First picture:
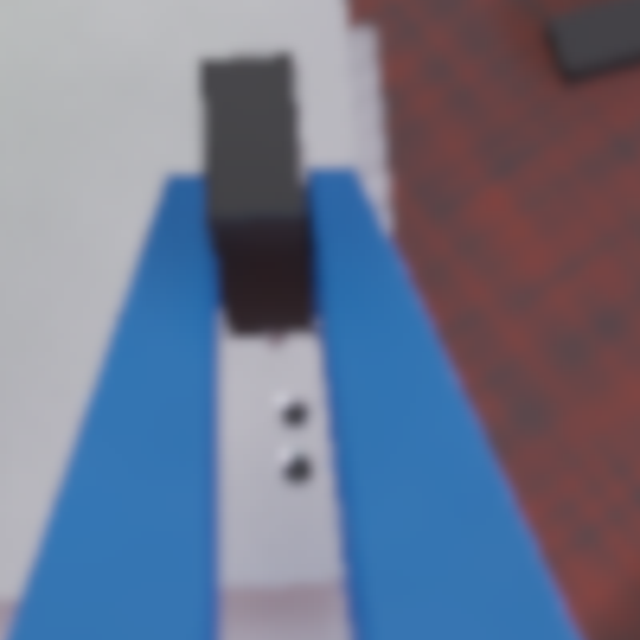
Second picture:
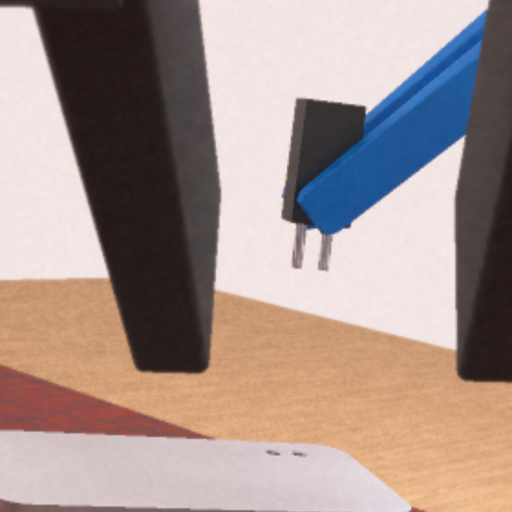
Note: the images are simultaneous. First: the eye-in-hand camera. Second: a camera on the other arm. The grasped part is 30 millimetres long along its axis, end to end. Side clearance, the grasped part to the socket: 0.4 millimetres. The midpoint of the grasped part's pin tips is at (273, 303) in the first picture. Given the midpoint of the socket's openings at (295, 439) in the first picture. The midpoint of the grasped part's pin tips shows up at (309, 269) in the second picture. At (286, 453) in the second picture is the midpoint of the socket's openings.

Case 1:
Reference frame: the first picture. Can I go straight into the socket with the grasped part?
Yes. It's lined up and straight, so push it straight in.
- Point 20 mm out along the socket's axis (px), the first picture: (286, 367)
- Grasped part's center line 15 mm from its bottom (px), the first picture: (263, 226)
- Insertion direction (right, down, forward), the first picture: [0.09, 0.47, 0.88]
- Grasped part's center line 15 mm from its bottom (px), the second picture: (320, 185)
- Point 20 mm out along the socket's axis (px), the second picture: (299, 346)
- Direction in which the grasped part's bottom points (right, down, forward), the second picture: [-0.12, 0.98, 0.17]
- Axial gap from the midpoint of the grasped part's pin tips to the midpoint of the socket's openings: 34 mm
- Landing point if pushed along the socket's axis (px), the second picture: (285, 453)
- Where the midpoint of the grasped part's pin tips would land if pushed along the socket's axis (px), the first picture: (292, 438)
